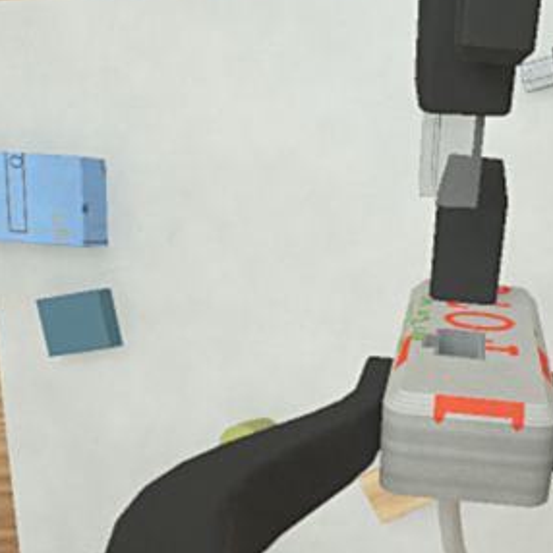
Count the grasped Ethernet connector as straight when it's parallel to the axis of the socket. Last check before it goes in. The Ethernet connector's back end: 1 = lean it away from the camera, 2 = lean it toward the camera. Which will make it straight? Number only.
1
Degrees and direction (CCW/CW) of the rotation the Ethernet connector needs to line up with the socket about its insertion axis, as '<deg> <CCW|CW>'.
7 CW
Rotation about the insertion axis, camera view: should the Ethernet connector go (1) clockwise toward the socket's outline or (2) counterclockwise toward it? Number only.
1
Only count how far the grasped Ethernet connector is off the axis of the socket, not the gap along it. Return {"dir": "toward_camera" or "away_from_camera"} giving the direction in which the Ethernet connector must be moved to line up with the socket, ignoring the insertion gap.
{"dir": "toward_camera"}
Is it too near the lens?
No
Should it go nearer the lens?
Yes
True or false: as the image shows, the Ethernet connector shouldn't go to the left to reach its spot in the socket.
True
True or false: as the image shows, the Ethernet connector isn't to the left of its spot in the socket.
False
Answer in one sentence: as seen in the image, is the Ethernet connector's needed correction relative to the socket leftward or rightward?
Its needed correction is rightward.
